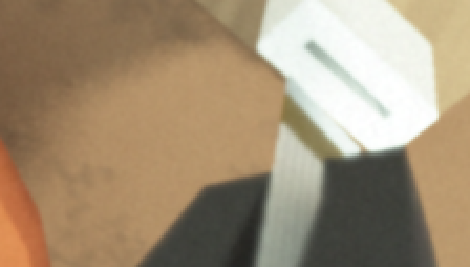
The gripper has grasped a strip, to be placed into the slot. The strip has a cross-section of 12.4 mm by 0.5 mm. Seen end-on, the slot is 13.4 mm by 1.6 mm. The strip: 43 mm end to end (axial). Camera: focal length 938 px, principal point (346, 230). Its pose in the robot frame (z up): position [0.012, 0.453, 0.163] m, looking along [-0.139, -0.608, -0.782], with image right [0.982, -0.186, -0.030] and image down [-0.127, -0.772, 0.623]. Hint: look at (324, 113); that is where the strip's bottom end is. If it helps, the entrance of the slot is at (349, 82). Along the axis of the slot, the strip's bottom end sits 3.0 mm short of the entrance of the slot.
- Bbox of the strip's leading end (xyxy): [287, 74, 359, 150]
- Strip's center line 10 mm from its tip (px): (319, 163)
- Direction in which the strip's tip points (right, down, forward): [0.03, -0.62, 0.78]
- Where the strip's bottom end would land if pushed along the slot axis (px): (325, 100)

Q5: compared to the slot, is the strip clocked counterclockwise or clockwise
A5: clockwise

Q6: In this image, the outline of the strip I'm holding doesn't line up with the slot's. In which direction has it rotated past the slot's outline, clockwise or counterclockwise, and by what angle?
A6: Clockwise, 6°.

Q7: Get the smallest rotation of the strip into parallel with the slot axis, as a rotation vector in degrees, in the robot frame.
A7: [0, 0, 0]

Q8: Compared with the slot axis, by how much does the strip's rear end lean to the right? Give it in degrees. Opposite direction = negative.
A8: 0

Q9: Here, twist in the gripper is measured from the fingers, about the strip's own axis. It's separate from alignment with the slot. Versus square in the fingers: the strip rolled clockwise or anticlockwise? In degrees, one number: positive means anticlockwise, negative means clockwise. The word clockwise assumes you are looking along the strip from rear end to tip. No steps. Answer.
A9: 23

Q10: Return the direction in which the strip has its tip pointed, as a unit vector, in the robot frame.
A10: [0.00, 0.00, -1.00]

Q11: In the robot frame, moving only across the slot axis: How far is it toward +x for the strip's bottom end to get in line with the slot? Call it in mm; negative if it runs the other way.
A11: 3.2

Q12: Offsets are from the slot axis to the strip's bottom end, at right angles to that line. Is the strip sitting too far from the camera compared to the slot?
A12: Yes

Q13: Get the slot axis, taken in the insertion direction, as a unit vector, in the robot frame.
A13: [0.00, 0.00, -1.00]
